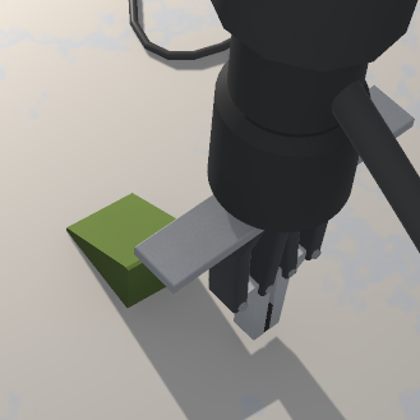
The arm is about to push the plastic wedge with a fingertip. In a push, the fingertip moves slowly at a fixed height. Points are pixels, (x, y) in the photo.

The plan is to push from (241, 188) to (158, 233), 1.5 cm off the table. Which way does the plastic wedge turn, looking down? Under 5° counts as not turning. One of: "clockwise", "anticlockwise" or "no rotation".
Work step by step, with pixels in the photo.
In the photo, it goes mostly left.
The center of mass is at (138, 248).
The push's line passes through the center of mass.
Pushing left, through the center of mass, slides it with almost no turn.
Answer: no rotation
